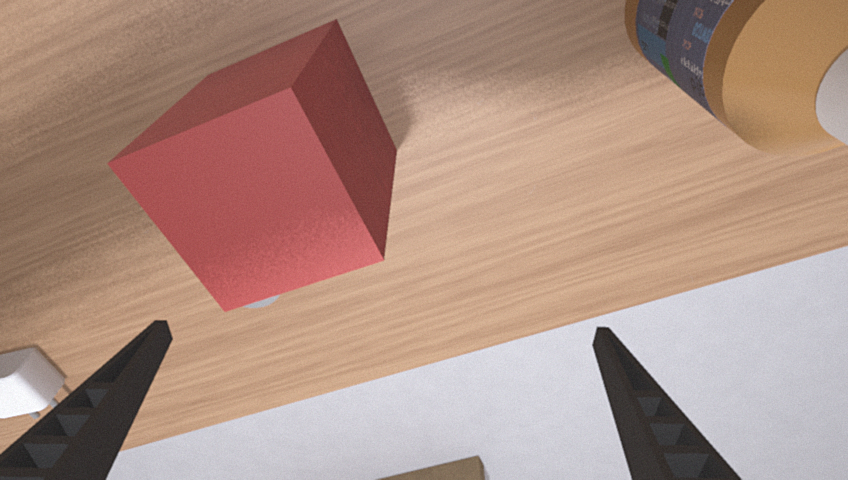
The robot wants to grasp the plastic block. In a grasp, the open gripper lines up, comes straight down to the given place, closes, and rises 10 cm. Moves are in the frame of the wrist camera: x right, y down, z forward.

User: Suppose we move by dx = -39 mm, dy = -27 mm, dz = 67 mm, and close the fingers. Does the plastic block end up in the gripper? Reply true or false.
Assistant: true
